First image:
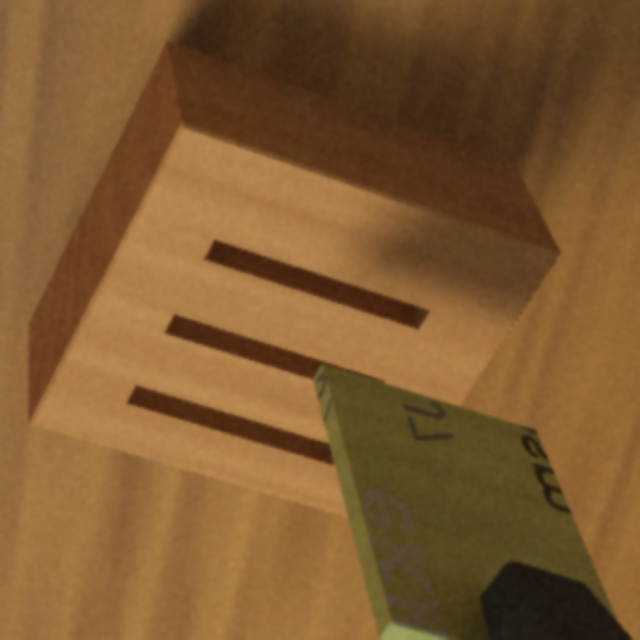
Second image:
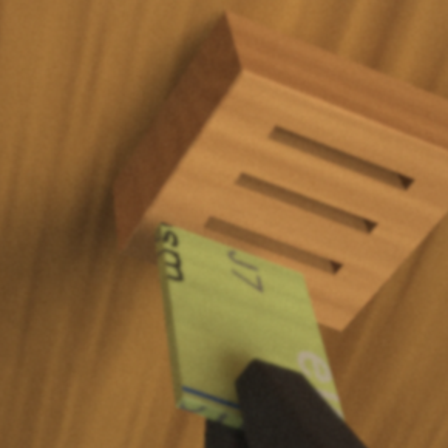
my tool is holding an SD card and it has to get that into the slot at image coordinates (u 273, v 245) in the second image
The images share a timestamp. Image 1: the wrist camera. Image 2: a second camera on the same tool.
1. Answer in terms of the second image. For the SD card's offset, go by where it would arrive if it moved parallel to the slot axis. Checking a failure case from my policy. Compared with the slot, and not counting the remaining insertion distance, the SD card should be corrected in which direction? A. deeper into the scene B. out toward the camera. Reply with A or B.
A
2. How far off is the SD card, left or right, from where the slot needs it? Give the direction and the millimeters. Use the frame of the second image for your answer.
6.8 mm left
